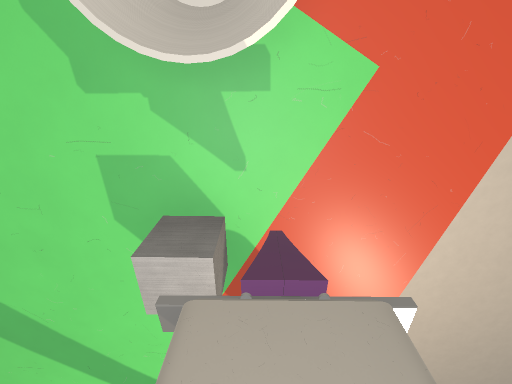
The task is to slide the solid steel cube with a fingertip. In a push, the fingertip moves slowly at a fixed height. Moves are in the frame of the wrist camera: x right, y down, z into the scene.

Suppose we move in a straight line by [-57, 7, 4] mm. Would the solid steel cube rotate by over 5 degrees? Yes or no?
Yes

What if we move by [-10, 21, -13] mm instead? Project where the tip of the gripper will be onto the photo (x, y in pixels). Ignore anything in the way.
[262, 272]

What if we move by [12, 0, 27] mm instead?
[287, 230]

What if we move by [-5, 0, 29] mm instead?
[267, 229]

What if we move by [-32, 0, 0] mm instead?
[230, 236]

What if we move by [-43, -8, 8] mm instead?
[217, 223]

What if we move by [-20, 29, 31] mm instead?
[249, 263]

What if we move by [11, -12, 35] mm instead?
[284, 214]

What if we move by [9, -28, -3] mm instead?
[288, 197]
